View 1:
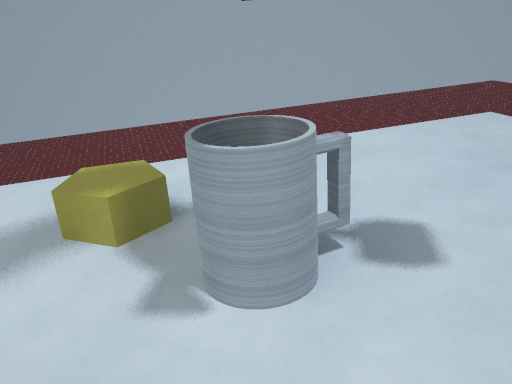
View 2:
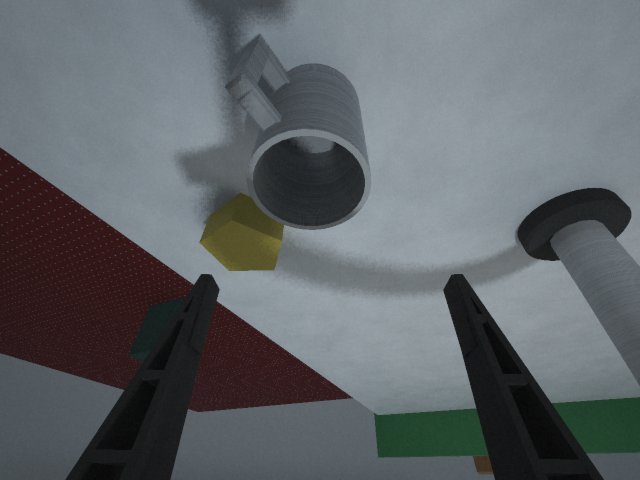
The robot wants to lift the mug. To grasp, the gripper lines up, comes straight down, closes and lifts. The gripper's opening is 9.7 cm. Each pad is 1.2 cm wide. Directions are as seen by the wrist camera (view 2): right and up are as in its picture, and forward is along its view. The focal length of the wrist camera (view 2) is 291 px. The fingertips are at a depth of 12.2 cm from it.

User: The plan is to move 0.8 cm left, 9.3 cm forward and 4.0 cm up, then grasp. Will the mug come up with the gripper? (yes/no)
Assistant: no
